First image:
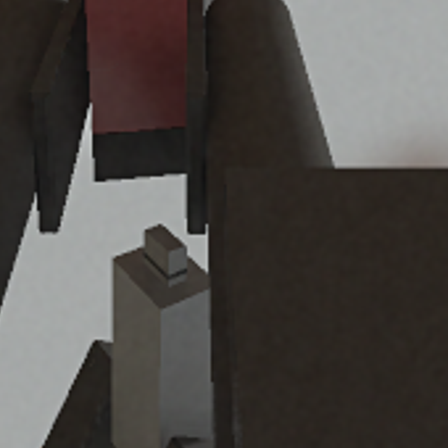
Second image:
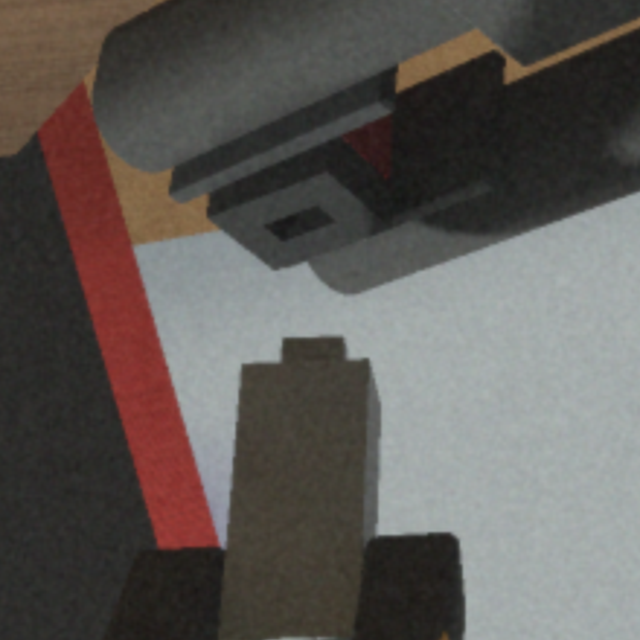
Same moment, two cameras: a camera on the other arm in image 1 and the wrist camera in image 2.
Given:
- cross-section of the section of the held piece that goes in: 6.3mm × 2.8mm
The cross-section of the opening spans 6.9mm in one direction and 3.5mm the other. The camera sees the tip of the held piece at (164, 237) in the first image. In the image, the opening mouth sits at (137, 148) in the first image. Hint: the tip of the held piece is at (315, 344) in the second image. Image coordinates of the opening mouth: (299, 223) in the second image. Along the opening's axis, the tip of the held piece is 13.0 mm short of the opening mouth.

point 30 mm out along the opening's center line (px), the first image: (144, 351)
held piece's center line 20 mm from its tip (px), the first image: (163, 369)
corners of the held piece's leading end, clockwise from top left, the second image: (282, 337), (344, 335), (348, 350), (287, 352)
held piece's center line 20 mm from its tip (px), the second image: (305, 519)
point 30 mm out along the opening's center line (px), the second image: (289, 482)
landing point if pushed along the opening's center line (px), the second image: (318, 238)
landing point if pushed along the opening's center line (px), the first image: (162, 146)
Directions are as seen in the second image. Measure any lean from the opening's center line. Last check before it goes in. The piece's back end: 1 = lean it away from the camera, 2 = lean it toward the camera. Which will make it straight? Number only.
1
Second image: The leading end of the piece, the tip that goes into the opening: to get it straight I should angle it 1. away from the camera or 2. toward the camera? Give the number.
2
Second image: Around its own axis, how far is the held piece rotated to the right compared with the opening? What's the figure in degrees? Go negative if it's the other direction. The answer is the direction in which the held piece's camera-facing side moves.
26
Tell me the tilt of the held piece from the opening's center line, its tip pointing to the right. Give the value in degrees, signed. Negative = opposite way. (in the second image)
1
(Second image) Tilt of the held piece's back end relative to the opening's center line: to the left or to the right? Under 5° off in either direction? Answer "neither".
neither
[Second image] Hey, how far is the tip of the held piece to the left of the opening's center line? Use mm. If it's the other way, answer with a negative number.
-2.0
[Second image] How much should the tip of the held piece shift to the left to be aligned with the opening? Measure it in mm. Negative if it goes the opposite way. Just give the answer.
2.0
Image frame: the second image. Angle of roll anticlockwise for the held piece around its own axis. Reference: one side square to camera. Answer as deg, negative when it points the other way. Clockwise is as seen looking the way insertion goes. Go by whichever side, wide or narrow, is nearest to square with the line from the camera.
11
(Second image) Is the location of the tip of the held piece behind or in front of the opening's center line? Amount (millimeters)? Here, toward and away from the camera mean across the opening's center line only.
behind, 2.5 mm
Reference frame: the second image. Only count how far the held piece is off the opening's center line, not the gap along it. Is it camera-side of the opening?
No.
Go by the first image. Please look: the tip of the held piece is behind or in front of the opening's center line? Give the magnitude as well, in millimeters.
behind, 0.1 mm
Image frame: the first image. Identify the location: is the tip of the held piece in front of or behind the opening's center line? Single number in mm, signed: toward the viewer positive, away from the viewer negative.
-0.1
